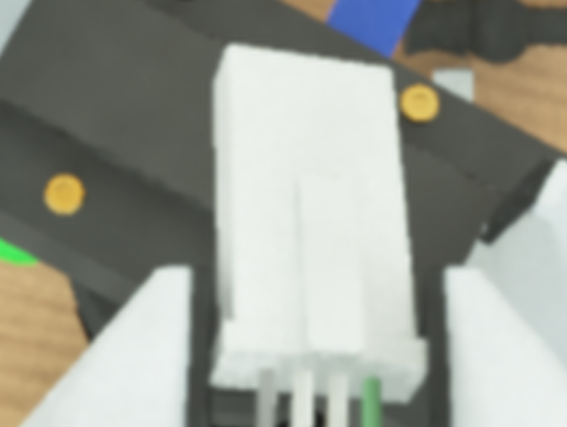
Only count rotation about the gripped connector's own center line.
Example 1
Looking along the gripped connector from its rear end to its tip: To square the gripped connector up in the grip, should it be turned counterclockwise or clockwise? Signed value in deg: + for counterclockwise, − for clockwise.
16
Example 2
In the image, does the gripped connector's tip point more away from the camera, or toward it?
away
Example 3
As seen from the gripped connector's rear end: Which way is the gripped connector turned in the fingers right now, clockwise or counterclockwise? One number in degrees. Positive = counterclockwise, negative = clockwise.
-16
